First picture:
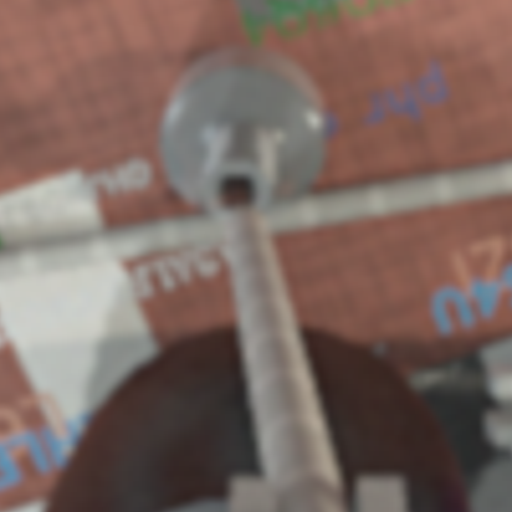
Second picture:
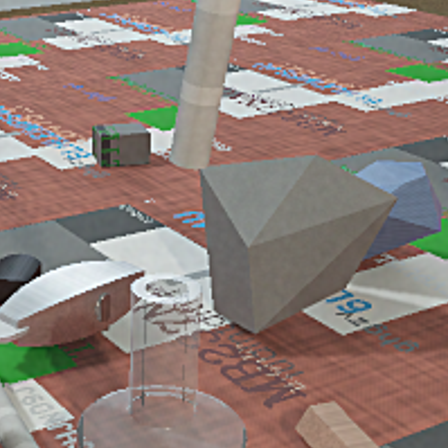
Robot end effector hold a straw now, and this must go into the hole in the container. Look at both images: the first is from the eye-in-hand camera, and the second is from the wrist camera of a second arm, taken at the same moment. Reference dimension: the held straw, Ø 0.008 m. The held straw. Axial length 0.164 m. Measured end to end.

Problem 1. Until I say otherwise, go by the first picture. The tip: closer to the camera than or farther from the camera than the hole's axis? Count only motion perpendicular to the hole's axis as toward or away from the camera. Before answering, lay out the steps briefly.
The first picture: tip at (245,225), hole at (236,192)
The second picture: tip at (188,161), hole at (166,288)
Let g be the gap along the axis, d the offset away from the first picture's camera, and s the offset to the right in the first picture
s ≈ 2.5 mm
In the first picture it looks 6.3 mm out along the axis: 0.32 g + 0.95 d - 0.01 s = 6.3
In the second picture it looks 25.7 mm out along the axis: 0.9 g - 0.06 d - 0.42 s = 25.7
Solving: g = 29.5 mm, d = -3.3 mm
=> Closer
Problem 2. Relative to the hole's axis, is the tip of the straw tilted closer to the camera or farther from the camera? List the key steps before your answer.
Tip at (245,225)
50 mm back along its center line: (260,293)
If it were straight, that would be at (234,325)
The difference has a component of 33.1 px closer to the camera
At about 5.47 px/mm, that's 33.1 / 5.47 = 6.1 mm
Its rear end leans asin(6.1 / 50) = 7° that way, so its tip points farther from the camera
=> Farther
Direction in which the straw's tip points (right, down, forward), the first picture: [-0.25, -0.18, 0.95]
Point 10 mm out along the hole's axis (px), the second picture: (168,245)
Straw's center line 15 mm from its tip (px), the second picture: (202,90)
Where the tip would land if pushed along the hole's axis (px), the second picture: (183,292)
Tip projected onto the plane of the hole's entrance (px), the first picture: (250,180)
